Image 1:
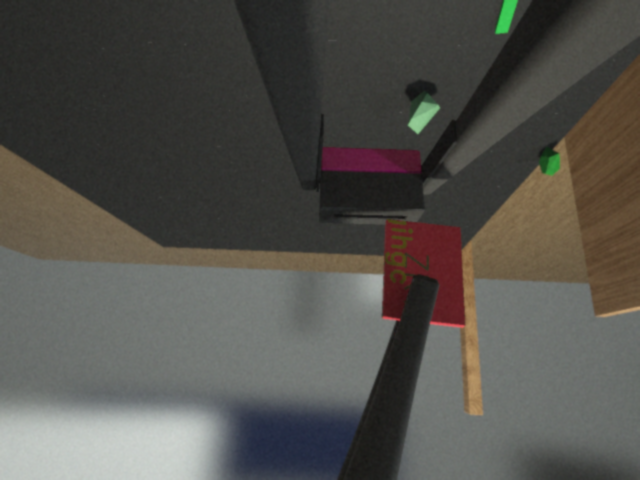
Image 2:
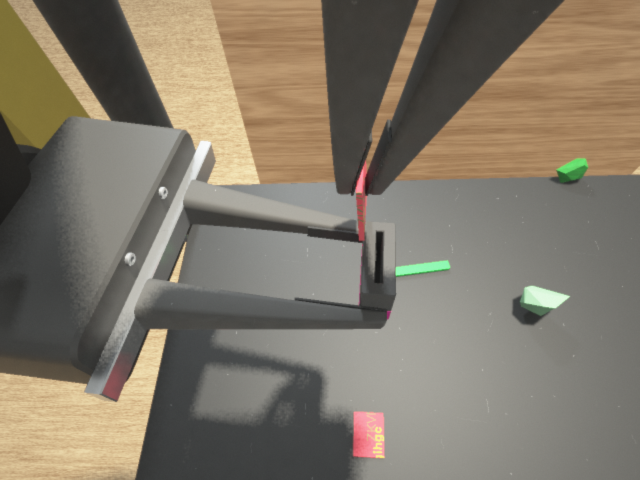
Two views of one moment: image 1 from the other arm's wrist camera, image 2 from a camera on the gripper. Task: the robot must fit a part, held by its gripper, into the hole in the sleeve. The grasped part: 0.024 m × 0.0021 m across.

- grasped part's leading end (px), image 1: (422,224)
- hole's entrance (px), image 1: (369,217)
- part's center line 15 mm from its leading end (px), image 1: (422,267)
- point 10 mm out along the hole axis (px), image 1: (370,244)
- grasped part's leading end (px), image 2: (363,216)
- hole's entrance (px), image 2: (379,255)
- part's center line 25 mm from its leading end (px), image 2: (361,177)
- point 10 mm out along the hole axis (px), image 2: (381,241)
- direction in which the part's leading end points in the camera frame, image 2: [0.11, 0.49, 0.87]
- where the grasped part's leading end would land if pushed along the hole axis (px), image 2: (362,223)
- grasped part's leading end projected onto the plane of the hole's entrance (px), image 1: (421,209)
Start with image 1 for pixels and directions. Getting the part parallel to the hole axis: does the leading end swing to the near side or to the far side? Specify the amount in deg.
near side, 5.8°
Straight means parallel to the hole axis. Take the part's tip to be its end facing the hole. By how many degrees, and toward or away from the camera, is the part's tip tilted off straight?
5.8 degrees, away from the camera.
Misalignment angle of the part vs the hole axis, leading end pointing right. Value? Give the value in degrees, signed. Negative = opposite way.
4.2
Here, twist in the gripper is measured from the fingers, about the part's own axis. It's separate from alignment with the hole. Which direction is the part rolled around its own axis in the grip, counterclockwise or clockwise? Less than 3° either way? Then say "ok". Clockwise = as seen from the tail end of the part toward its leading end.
clockwise
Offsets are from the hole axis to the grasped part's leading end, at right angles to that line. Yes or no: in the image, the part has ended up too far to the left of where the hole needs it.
No
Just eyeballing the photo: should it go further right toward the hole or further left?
It should go further left.
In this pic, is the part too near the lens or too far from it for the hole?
Too near
